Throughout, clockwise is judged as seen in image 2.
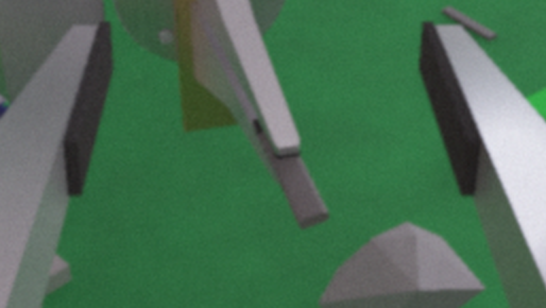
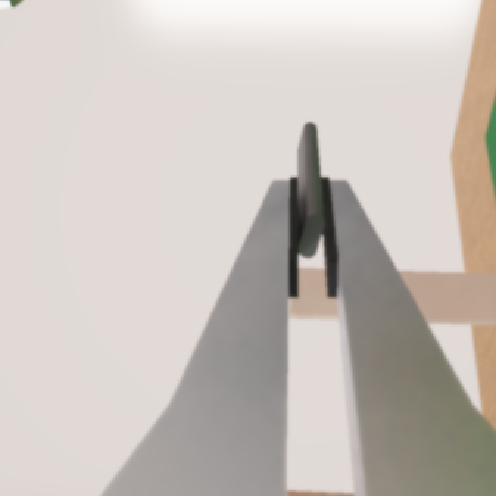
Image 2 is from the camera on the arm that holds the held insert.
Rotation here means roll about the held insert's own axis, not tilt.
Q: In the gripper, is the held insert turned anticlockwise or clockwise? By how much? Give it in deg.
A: clockwise, 13°
